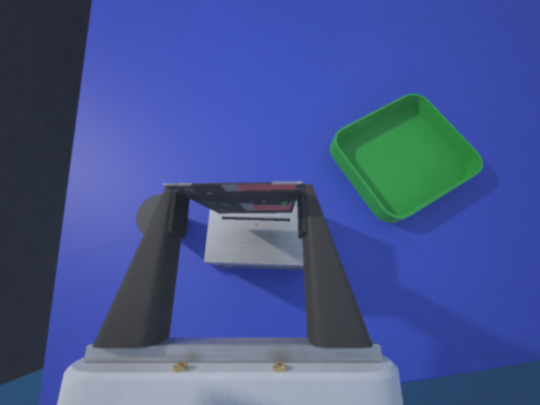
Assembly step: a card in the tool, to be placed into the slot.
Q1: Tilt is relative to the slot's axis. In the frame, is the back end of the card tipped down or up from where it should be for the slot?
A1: down
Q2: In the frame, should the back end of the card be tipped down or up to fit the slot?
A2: up
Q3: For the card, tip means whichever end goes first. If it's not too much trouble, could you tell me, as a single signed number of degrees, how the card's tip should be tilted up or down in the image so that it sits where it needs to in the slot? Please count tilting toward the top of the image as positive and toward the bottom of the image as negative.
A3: -7.9°
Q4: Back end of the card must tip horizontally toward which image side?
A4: Right
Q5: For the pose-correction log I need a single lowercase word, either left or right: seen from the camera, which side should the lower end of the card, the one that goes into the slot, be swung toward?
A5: left
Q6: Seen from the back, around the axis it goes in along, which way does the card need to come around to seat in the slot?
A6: Clockwise
